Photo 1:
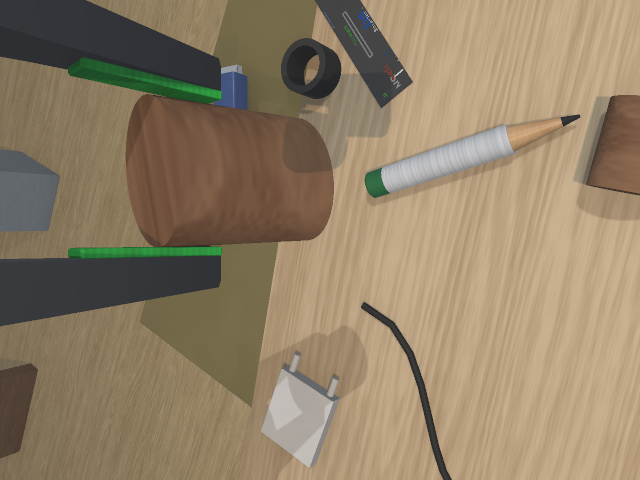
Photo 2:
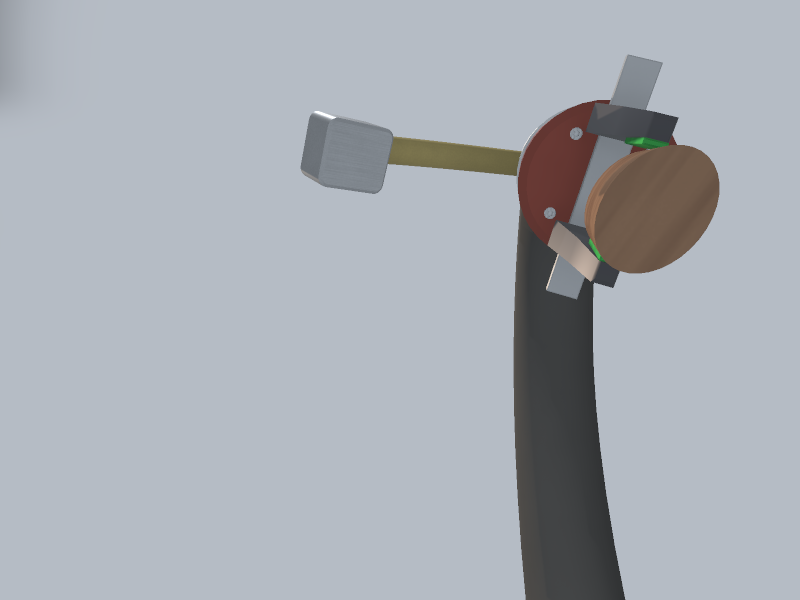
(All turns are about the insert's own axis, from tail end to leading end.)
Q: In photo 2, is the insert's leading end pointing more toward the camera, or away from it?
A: toward

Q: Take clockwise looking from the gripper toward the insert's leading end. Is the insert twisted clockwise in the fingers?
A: no

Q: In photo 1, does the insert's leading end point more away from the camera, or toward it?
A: away
